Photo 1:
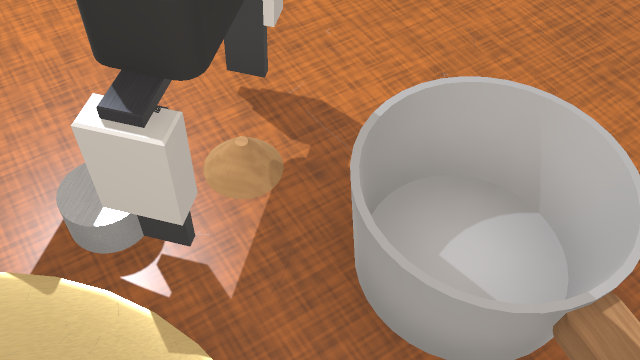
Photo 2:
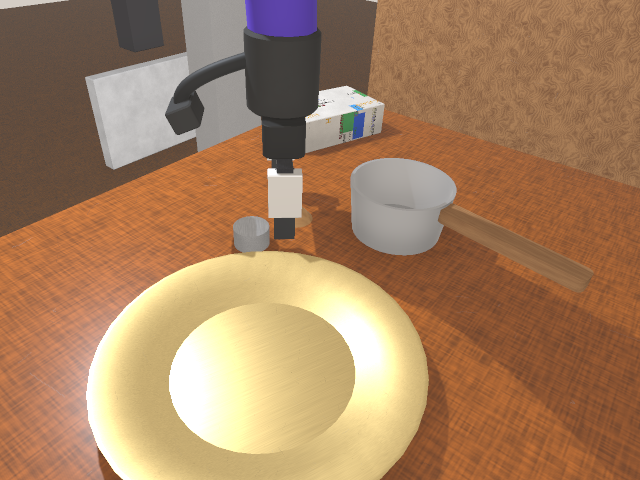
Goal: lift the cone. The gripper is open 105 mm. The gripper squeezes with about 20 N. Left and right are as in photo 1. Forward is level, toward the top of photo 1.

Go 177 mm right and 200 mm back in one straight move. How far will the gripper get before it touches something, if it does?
About 82 mm
